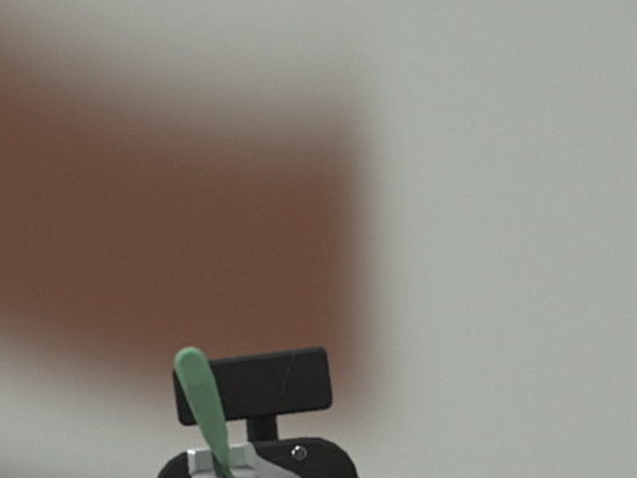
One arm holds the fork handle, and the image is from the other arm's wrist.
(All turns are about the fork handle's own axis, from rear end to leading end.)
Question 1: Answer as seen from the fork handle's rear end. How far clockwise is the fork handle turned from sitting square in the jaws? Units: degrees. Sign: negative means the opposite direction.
17
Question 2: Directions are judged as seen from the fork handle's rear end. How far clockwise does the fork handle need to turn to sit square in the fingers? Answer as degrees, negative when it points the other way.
-17
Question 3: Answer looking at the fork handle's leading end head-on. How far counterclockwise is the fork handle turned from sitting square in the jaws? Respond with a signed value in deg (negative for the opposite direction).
17
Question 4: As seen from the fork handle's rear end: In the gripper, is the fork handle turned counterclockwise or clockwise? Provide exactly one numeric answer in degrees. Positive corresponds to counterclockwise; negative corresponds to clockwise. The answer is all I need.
-17
